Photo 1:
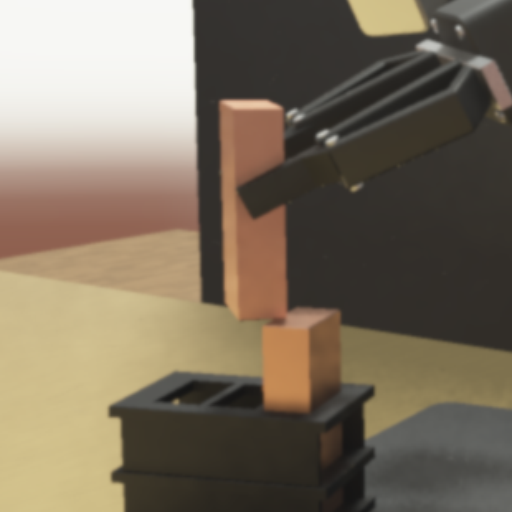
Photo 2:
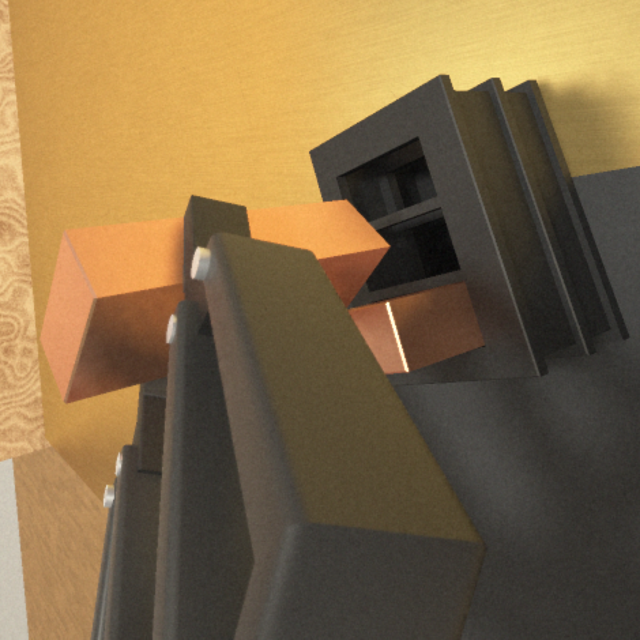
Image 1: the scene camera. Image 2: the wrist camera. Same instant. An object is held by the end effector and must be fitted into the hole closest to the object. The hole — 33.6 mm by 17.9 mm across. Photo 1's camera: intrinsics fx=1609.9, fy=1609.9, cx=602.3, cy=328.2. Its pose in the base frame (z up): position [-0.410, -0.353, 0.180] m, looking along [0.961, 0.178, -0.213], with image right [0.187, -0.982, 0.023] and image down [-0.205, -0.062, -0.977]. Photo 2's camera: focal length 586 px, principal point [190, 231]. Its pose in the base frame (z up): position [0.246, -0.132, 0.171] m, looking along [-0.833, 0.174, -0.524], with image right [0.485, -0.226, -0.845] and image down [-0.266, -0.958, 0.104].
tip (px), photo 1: [255, 311]
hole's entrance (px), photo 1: [249, 396]
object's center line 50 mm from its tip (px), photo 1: [252, 174]
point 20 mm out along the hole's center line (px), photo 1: [248, 343]
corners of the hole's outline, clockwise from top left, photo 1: [207, 405], [244, 383], [289, 386], [254, 409]
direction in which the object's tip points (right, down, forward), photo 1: [-0.02, 0.98, 0.21]
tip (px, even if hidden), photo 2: [338, 268]
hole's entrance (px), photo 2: [402, 252]
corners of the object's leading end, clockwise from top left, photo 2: [348, 202], [389, 246], [330, 330], [297, 286]
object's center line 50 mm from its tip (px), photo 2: [174, 299]
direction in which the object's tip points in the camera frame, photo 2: [0.85, -0.10, 0.52]
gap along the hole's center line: 3.1 cm
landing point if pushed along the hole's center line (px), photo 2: [415, 253]
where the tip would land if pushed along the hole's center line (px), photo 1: [257, 393]
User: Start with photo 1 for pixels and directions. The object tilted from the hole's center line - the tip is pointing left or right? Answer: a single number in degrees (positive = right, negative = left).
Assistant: 0.0
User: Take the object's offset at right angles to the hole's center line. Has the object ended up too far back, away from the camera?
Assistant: Yes
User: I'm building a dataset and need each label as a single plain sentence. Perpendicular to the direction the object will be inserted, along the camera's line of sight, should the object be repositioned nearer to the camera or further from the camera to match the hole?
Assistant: It should be repositioned nearer to the camera.
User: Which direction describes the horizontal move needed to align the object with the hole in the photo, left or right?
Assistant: Left
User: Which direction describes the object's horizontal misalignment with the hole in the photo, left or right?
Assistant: Right
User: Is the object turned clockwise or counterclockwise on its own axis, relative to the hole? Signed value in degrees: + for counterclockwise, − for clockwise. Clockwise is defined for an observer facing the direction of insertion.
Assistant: +31.5
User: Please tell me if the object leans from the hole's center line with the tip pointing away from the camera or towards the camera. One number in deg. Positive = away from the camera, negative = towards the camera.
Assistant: 0.0
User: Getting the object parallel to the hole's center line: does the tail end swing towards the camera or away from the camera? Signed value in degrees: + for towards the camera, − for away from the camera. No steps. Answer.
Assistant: 0.0
